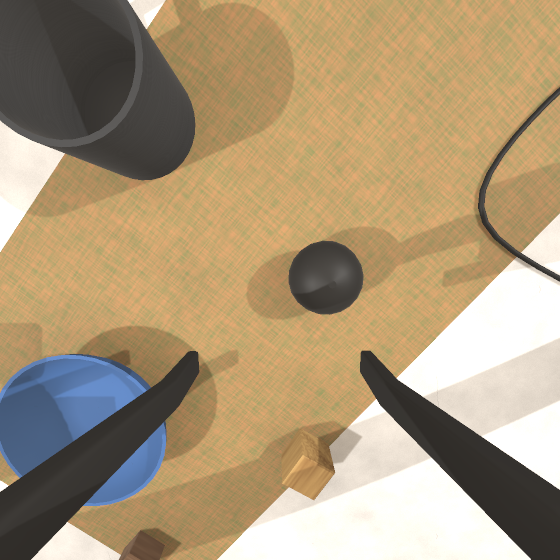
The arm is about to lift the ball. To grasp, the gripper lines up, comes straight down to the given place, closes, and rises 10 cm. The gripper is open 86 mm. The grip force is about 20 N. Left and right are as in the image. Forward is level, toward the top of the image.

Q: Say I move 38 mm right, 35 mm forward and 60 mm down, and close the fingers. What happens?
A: It's held firmly, and lifts cleanly.
